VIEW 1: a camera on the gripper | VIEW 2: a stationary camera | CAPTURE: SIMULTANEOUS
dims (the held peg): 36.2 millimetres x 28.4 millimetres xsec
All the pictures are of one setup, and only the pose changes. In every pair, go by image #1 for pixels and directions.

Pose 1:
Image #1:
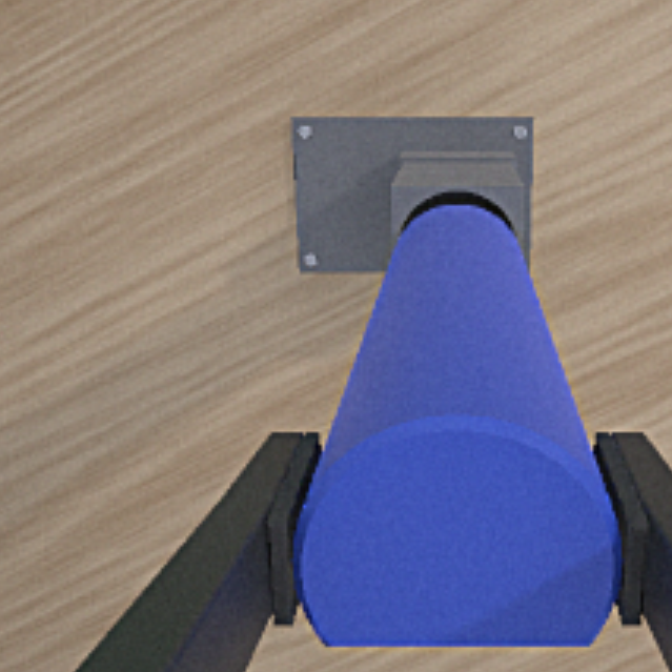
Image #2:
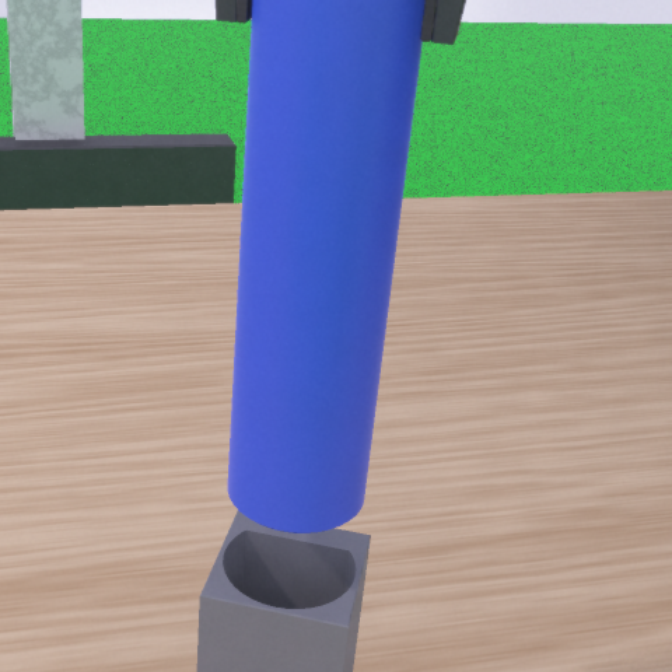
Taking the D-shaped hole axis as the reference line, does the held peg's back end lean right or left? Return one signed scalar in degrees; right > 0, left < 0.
0

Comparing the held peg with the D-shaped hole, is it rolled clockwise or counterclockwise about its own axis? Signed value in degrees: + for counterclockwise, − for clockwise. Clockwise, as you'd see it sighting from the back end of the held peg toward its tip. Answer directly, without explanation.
0

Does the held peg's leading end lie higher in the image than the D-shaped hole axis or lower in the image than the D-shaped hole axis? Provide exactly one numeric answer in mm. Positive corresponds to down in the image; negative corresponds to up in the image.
0.0

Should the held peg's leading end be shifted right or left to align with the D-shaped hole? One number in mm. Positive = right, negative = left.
0.0
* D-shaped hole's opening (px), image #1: [457, 251]
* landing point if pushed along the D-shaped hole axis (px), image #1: [457, 251]
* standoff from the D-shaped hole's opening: 23.4 mm

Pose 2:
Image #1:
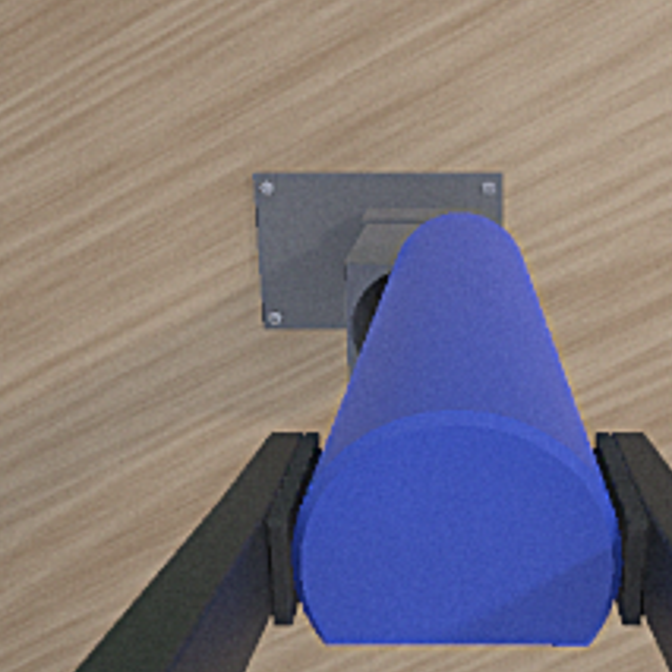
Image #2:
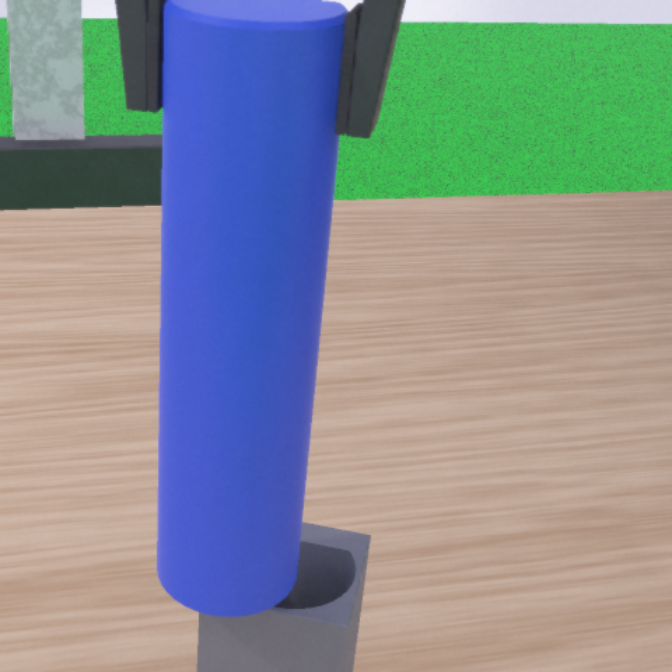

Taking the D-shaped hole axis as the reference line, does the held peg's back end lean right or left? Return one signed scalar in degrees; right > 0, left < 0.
0

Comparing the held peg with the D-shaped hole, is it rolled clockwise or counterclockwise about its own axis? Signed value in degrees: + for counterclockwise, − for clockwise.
0

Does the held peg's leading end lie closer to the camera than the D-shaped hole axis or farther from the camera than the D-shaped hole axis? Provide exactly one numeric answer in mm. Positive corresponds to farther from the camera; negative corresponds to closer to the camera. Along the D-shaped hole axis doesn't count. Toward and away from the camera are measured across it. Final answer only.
-18.8

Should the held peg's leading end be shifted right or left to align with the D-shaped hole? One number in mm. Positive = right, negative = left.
-11.6
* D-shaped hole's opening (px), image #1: [414, 329]
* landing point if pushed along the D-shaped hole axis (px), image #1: [459, 270]
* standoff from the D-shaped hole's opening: 8.0 mm

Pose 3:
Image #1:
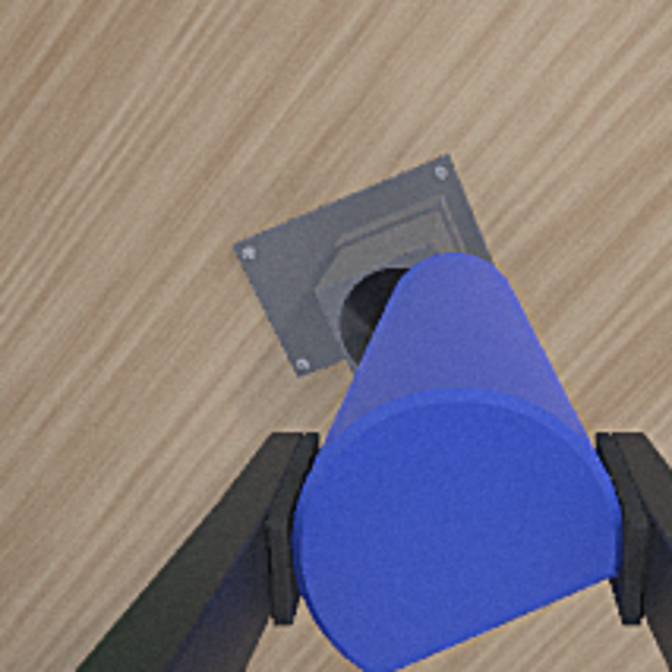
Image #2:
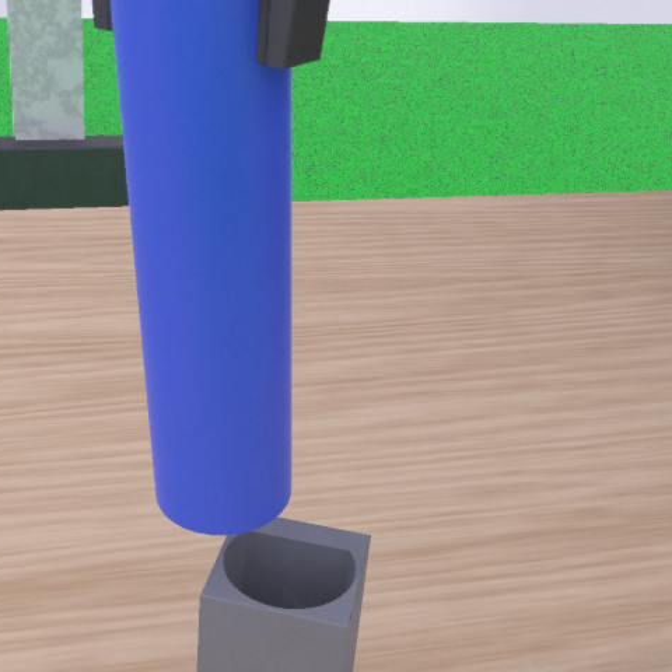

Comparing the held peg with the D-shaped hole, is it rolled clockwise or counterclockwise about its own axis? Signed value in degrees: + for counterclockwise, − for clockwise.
2

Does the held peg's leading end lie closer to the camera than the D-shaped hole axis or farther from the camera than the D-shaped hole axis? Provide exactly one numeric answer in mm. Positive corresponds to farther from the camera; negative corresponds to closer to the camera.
-11.3

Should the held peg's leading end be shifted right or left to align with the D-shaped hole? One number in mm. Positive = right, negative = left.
-15.4
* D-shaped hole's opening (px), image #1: [399, 325]
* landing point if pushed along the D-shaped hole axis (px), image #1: [453, 296]
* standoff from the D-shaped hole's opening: 20.9 mm

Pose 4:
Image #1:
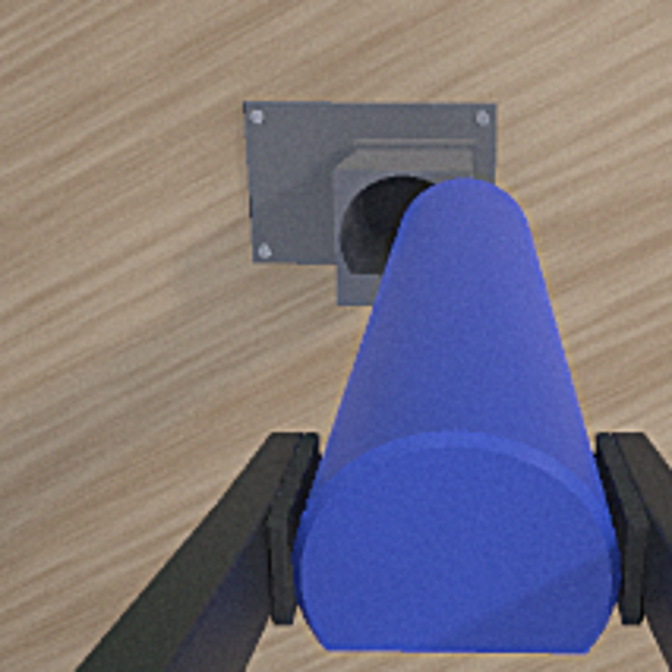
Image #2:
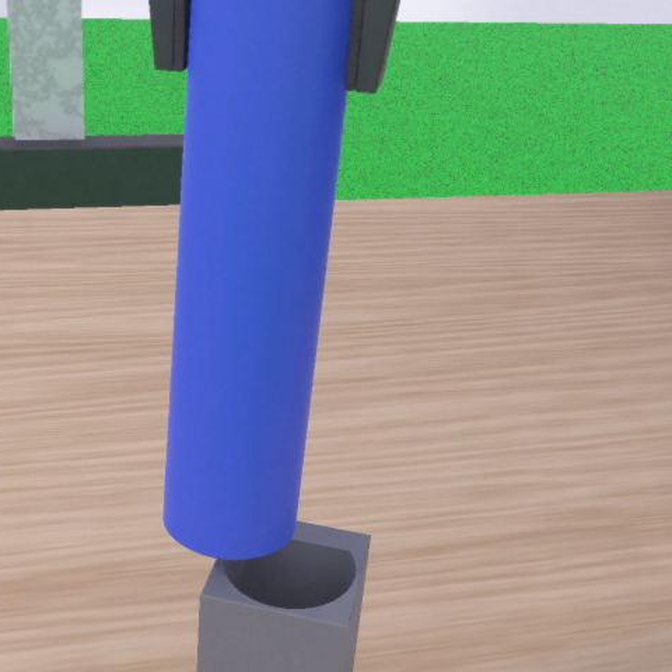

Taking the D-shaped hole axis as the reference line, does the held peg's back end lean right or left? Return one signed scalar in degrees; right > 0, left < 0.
-1

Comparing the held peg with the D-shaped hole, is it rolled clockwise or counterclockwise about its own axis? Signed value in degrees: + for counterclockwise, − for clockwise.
0

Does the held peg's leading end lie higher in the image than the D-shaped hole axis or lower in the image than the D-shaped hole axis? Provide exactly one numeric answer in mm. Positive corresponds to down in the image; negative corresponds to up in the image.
-1.1

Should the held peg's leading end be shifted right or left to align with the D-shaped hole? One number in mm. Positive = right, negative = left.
-17.3
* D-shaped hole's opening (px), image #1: [403, 239]
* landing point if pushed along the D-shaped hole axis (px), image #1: [464, 235]
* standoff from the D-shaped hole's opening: 10.6 mm
